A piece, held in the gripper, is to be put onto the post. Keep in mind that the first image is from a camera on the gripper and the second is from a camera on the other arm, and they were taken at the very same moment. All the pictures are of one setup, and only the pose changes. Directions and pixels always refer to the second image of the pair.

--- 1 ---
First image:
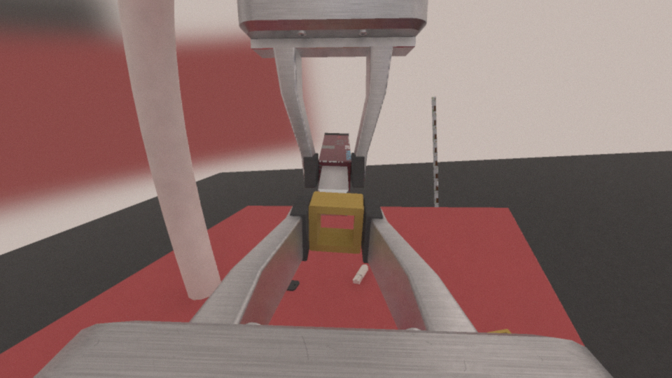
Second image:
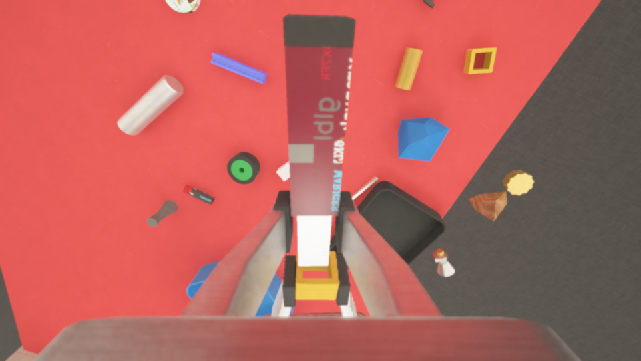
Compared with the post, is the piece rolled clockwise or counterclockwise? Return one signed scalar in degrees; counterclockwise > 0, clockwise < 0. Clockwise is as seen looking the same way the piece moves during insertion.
0.0
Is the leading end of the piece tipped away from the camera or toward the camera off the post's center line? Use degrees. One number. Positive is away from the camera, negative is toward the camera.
+0.1
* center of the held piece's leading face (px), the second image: (317, 266)

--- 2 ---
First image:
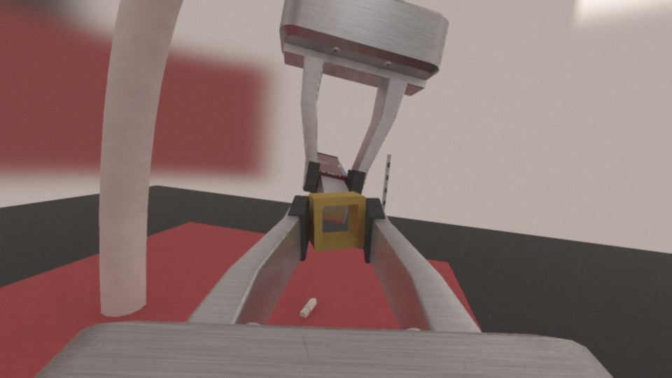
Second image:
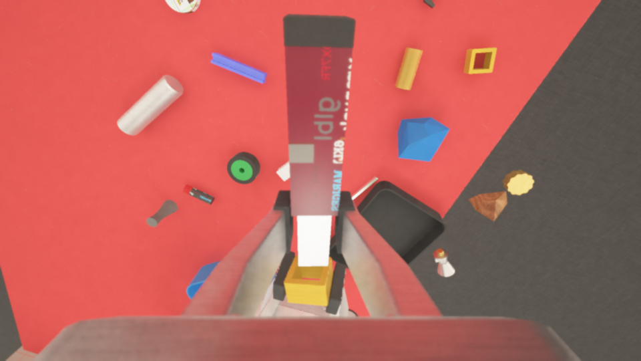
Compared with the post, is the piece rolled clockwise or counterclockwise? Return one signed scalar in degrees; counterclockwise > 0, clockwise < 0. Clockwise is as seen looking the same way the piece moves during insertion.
+13.7
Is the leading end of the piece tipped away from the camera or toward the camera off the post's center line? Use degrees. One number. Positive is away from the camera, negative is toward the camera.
+10.8
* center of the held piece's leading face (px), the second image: (308, 269)
